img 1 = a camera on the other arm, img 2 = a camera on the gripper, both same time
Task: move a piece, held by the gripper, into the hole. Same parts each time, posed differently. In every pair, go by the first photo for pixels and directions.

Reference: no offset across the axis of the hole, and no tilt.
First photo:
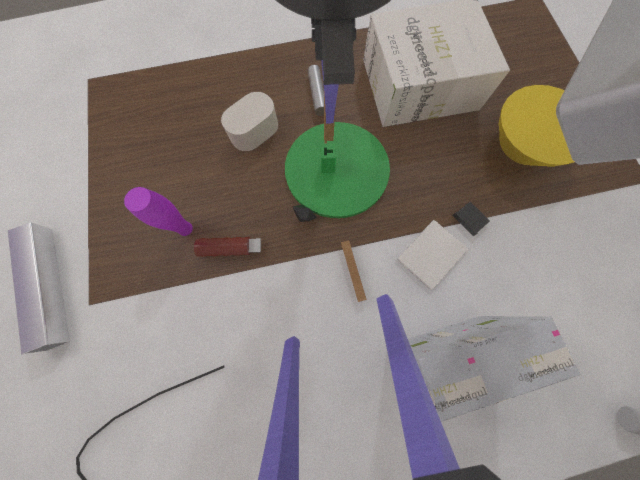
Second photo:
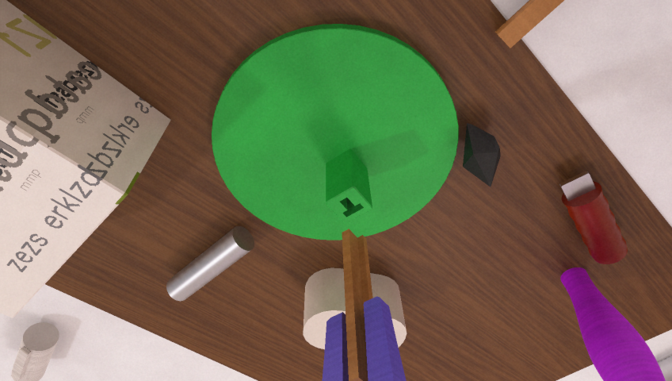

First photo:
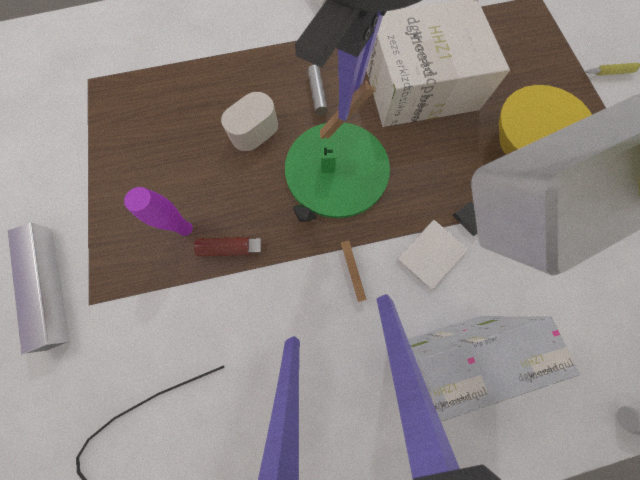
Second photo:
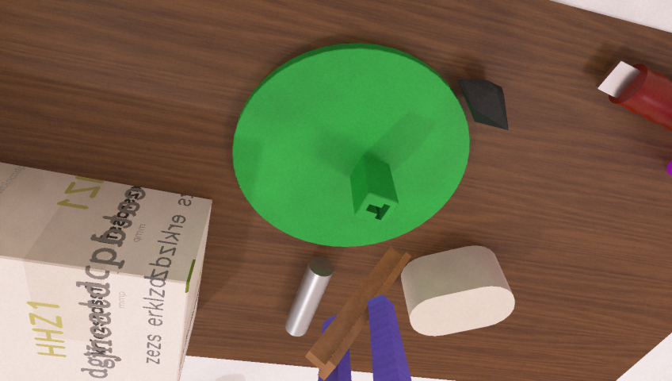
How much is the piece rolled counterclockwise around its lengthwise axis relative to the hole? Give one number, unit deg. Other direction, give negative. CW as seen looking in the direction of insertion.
0
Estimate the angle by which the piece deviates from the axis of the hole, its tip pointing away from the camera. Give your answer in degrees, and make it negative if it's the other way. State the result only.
-5
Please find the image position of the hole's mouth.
(328, 151)
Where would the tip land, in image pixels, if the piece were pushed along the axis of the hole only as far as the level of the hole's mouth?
(324, 153)
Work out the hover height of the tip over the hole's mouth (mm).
23.5 mm

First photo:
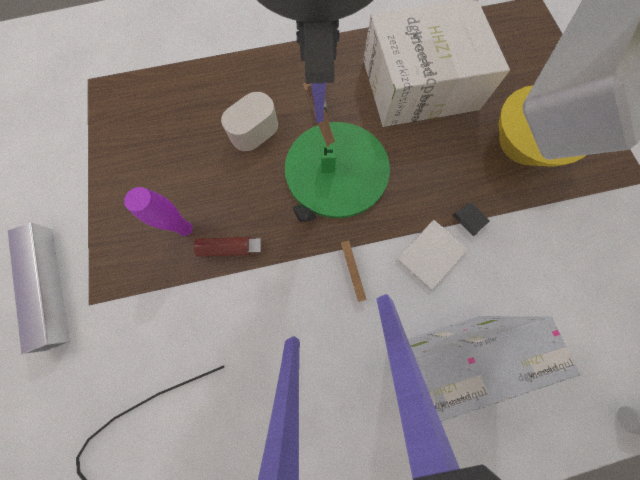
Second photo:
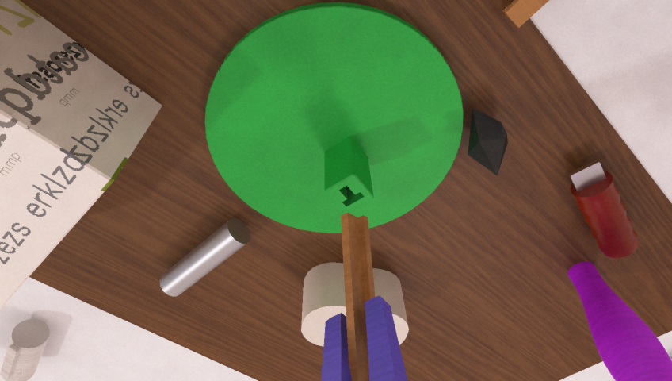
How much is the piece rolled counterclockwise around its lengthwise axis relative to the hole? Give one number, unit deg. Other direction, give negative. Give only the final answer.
10
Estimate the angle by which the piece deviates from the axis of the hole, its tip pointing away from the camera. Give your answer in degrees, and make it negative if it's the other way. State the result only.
-9
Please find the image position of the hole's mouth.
(328, 151)
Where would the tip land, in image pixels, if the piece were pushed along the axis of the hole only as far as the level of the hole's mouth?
(330, 152)
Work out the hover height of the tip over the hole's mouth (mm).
14.2 mm
